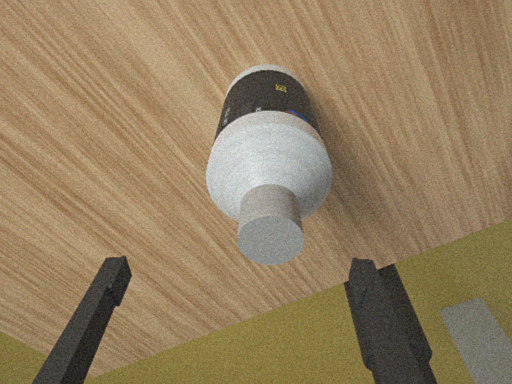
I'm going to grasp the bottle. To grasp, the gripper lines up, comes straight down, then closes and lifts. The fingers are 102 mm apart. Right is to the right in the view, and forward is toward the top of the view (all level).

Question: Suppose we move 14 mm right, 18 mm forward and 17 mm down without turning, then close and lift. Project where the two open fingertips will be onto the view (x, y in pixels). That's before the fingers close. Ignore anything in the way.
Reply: (162, 211) and (377, 213)

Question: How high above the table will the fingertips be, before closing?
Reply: 130 mm

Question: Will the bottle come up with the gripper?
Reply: Yes.

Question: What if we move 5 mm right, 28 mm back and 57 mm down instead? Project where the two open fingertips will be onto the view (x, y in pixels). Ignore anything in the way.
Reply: (176, 228) and (332, 229)

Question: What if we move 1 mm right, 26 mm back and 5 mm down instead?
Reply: (145, 292) and (341, 294)

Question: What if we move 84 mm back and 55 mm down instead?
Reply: (178, 286) and (315, 287)

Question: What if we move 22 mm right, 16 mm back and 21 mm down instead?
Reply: (189, 257) and (377, 258)
